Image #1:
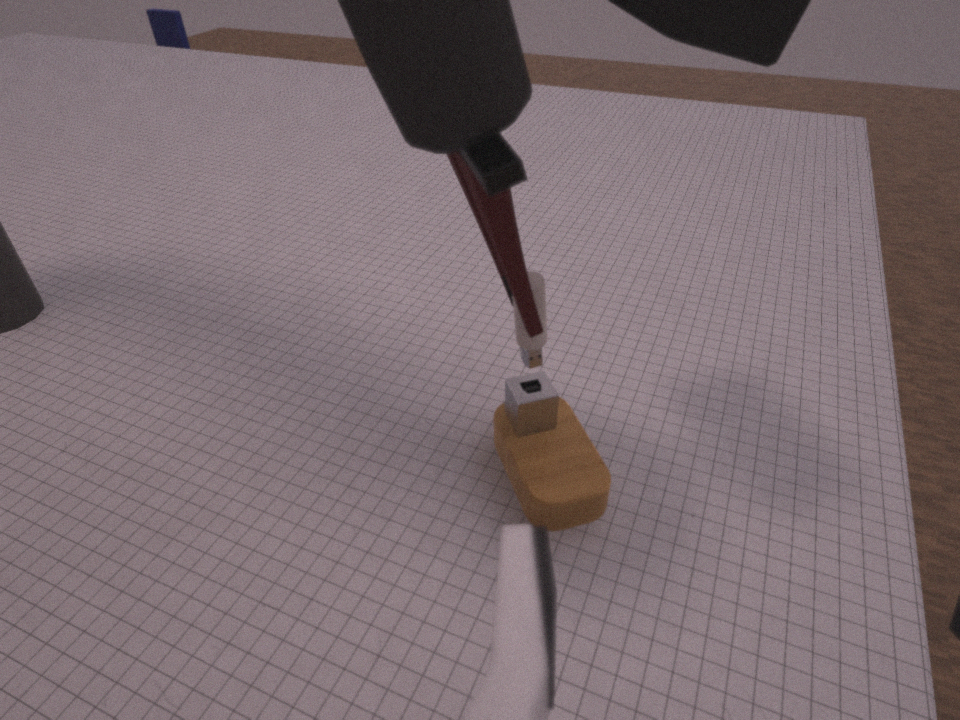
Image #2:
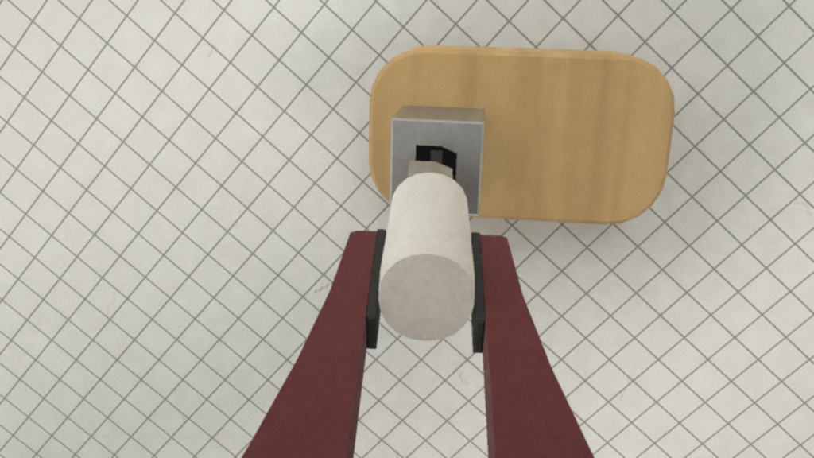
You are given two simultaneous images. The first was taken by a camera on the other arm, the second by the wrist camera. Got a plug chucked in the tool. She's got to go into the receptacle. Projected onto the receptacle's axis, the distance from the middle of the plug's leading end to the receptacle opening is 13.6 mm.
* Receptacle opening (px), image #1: [531, 386]
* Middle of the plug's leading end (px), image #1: [533, 361]
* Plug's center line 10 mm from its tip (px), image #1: [532, 344]
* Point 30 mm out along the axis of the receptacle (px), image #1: [534, 329]
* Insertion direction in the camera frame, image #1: [0.02, 0.78, 0.62]
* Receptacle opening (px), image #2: [435, 168]
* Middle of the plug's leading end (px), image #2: [430, 183]
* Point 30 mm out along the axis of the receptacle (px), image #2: [421, 208]
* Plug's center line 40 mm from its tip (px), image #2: [426, 291]
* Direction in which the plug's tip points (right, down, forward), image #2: [0.04, -0.39, 0.92]
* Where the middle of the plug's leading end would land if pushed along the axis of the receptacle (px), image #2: [435, 167]
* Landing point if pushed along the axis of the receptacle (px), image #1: [531, 386]
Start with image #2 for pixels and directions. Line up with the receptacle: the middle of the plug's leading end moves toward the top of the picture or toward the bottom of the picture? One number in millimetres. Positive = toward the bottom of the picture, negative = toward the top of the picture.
0
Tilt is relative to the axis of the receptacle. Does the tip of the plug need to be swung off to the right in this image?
Yes.
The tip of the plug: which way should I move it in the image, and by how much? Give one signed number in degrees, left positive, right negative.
-4°
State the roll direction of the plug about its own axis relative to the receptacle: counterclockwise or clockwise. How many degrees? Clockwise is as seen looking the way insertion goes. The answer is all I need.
0 degrees
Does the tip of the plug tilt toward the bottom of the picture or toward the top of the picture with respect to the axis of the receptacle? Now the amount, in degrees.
Up, 6 degrees
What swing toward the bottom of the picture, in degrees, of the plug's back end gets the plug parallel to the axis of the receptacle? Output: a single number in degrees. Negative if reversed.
-6
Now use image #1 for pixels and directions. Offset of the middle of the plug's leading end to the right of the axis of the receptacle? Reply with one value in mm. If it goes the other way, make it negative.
0
